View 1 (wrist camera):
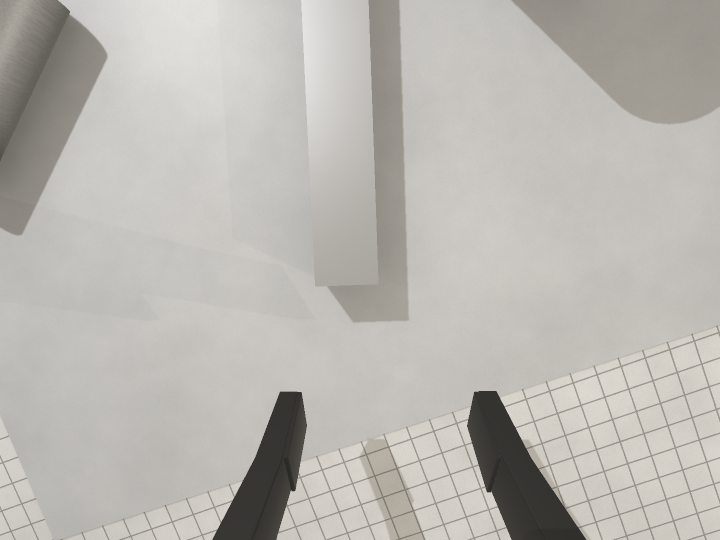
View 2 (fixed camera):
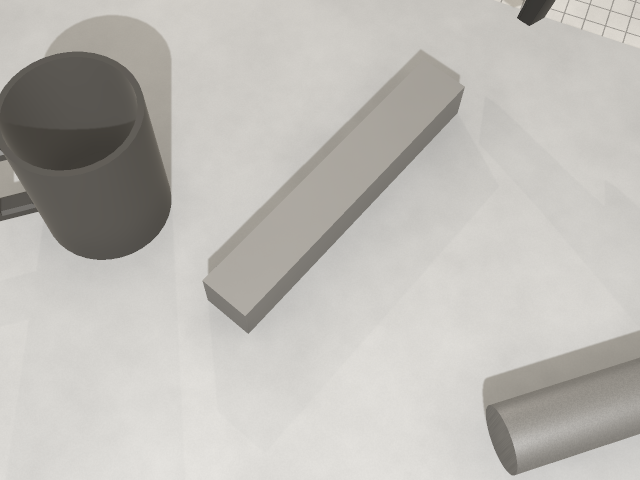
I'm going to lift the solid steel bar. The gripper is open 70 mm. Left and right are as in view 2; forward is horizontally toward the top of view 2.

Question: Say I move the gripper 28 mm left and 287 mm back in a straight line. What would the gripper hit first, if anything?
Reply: Nothing
